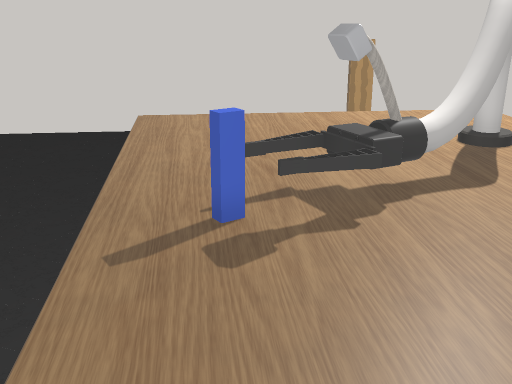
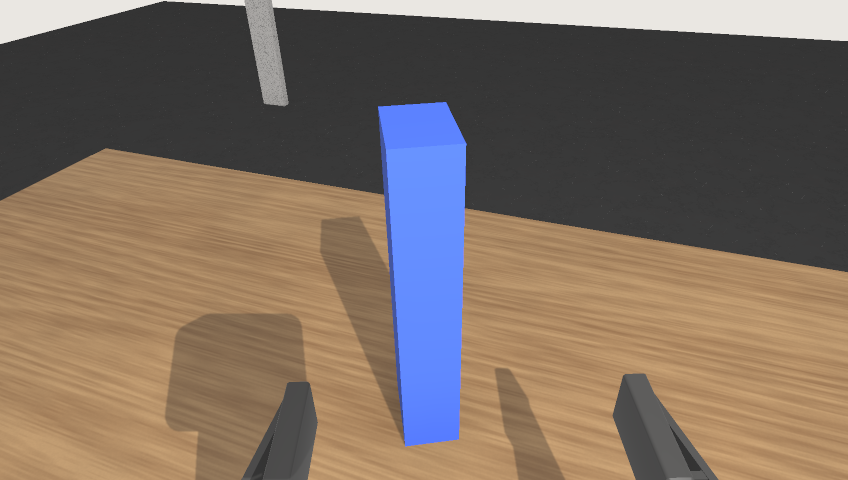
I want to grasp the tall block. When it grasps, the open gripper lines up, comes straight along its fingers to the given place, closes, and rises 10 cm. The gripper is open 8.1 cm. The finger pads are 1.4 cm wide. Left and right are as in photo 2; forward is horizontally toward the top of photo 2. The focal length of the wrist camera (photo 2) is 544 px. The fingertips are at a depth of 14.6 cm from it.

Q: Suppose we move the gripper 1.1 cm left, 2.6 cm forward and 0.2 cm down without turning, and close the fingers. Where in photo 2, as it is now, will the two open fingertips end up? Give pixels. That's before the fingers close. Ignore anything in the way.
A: (293, 339) and (555, 333)

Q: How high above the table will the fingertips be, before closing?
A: 5.8 cm

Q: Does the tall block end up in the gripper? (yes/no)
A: no

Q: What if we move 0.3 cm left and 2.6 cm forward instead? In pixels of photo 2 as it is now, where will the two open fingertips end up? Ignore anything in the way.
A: (319, 334) and (583, 328)

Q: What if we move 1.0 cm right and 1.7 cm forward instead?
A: (358, 356) and (635, 349)

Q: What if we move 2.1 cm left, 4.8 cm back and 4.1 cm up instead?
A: (89, 477) and (617, 464)
